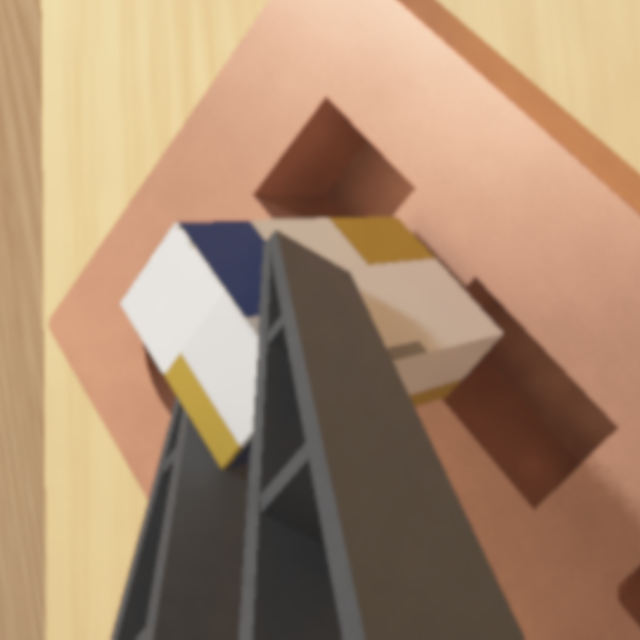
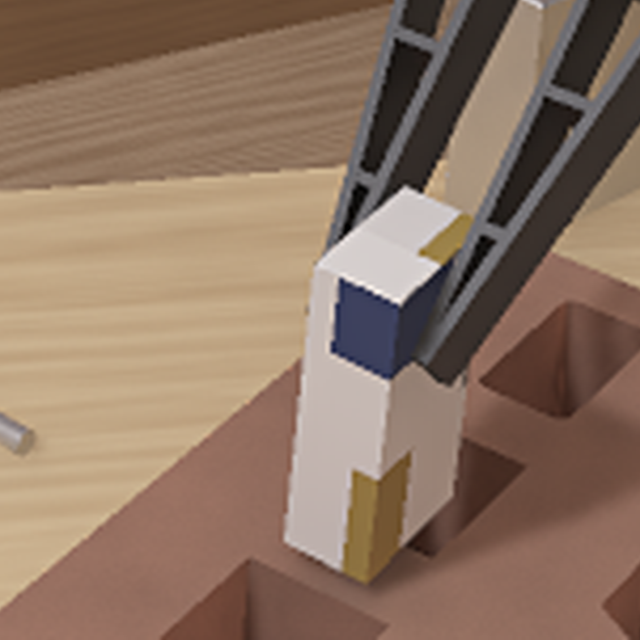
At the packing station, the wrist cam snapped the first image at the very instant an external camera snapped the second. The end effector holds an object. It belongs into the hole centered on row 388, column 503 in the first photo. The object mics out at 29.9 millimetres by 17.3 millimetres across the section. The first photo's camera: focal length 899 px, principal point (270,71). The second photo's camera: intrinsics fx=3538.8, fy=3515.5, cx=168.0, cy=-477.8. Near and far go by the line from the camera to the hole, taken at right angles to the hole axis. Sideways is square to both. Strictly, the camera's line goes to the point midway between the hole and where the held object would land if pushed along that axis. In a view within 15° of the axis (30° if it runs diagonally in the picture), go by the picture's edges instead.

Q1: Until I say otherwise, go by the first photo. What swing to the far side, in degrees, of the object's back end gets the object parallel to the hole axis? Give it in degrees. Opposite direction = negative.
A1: -3
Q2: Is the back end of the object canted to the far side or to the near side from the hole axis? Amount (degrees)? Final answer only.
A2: Far side, 3°
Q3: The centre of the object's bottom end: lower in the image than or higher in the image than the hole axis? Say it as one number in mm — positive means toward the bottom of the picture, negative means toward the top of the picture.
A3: -18.5
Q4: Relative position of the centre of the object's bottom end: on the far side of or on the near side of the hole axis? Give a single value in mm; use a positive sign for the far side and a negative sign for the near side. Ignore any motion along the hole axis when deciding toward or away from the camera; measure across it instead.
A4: 8.7
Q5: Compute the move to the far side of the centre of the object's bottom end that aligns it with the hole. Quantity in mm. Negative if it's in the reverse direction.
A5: -8.7
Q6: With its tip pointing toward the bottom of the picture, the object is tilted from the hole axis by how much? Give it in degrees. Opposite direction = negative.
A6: 1
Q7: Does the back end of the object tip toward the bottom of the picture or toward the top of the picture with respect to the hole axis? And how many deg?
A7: Up, 1°
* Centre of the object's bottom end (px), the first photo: (421,303)
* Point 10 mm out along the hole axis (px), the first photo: (481,398)
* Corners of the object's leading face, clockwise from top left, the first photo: (398,216), (503,333), (446,396), (349,278)
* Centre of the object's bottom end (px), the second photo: (368,520)
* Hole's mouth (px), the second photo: (429,487)
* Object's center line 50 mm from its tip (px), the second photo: (395,297)
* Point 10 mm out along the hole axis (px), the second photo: (433,443)
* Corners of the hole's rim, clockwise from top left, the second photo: (327,509), (425,420), (528,466), (432,559)
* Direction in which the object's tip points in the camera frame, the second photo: [-0.07, 0.91, 0.42]
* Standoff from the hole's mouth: 4.3 mm
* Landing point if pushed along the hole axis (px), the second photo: (367,540)
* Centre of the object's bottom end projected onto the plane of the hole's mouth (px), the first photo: (432,302)
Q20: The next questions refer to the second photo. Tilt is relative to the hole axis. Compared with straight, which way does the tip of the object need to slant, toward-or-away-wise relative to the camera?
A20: Toward the camera
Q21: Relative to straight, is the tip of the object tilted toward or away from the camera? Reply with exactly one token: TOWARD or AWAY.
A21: AWAY
